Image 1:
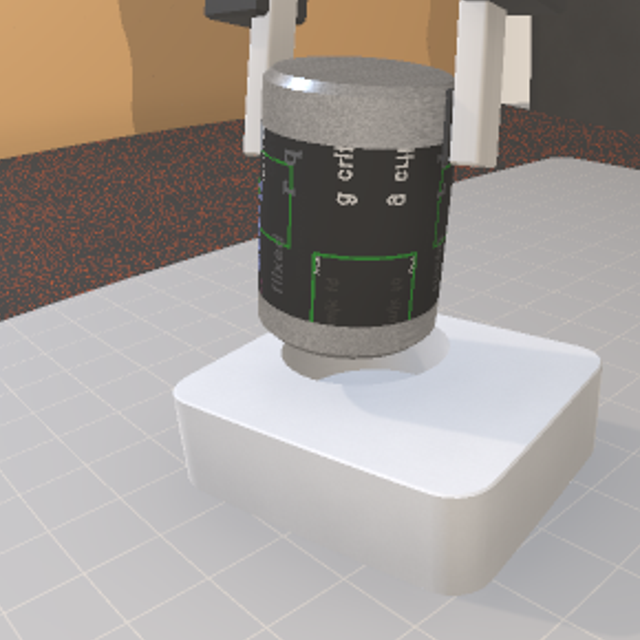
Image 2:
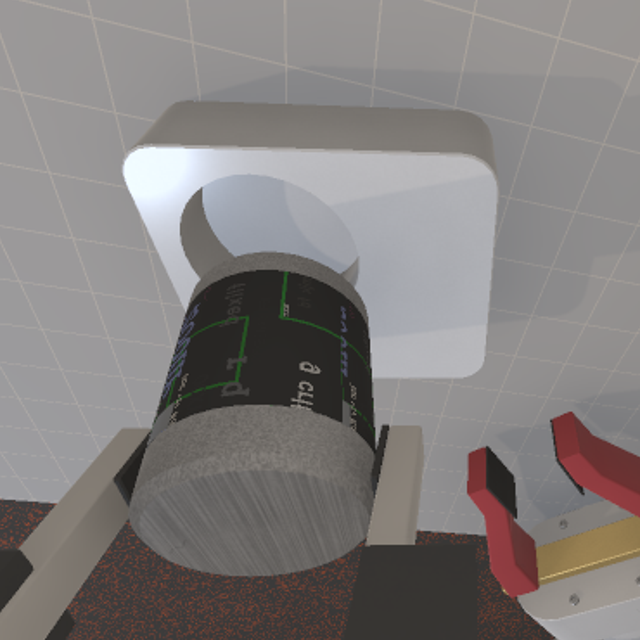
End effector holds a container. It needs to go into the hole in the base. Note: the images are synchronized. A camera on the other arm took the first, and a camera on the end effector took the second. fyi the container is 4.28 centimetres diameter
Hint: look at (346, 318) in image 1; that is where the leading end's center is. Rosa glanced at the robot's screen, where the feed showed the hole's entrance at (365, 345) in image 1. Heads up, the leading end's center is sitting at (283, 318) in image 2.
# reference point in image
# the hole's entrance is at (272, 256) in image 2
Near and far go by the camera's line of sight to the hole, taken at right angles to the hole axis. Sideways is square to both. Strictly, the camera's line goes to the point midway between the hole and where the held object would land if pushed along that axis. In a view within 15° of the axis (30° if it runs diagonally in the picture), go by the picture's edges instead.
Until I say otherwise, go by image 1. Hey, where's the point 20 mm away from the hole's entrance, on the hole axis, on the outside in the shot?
(361, 273)
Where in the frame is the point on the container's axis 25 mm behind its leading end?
(352, 221)
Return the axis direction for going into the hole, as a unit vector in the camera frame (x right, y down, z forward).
[0.03, 0.90, 0.43]
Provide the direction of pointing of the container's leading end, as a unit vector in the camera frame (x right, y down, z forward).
[-0.09, 0.87, 0.49]
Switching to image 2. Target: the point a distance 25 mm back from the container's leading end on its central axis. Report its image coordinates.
(276, 390)
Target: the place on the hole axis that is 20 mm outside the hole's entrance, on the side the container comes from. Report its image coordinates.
(254, 305)
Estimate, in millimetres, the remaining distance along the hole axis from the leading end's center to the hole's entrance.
12.2 mm
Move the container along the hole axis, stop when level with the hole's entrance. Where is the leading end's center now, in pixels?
(292, 289)
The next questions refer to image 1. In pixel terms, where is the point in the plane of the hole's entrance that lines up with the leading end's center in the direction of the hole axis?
(349, 363)
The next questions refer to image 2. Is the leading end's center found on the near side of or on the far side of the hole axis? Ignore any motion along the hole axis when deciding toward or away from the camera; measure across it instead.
Far side
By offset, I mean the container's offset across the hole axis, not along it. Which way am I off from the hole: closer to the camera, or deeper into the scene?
Deeper into the scene.
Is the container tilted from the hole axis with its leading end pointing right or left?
Left
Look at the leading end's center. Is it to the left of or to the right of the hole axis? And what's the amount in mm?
7.3 mm right
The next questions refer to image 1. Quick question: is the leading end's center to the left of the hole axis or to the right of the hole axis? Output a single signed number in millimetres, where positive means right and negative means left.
-4.3
